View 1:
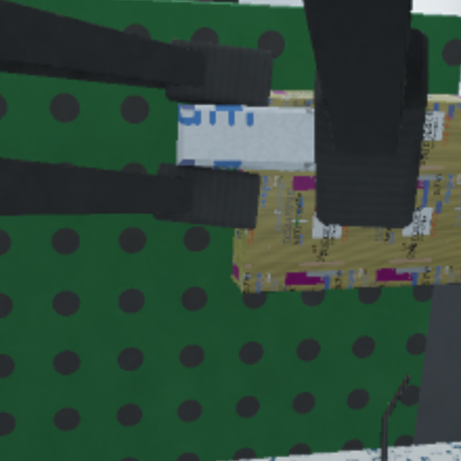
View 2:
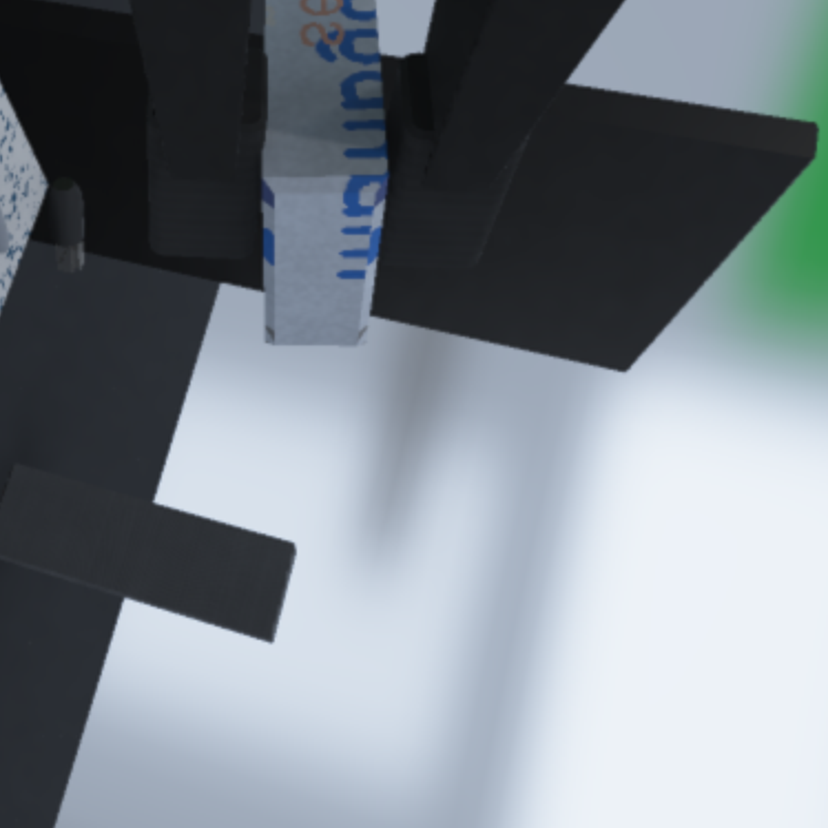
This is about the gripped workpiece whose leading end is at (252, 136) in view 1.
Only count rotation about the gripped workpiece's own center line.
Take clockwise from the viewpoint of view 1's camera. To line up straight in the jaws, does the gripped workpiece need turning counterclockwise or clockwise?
Clockwise
